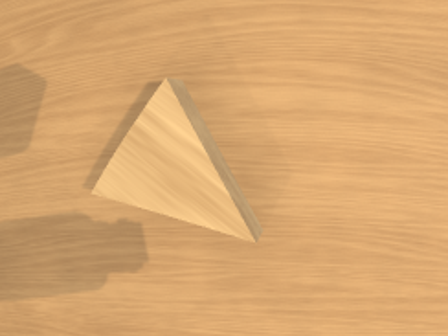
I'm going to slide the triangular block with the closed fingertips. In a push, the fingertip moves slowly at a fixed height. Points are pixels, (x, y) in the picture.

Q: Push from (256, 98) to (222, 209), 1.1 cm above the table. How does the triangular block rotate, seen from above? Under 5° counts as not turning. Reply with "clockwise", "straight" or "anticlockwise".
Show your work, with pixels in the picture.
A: In the picture, it goes mostly down.
The center of mass is at (174, 167).
The push's line passes right of the center of mass.
Pushing down, right of the center of mass, turns it clockwise.
Answer: clockwise
